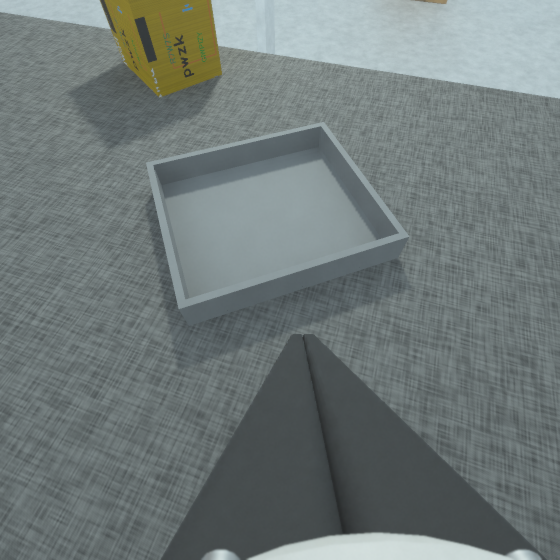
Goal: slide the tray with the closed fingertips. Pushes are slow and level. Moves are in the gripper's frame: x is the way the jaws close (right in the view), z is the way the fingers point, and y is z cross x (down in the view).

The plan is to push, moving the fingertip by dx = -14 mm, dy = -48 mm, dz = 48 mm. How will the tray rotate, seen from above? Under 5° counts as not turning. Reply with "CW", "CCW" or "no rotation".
no rotation

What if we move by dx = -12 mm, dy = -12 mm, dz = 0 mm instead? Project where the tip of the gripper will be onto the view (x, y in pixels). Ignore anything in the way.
(277, 314)

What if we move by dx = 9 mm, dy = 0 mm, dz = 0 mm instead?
(321, 338)
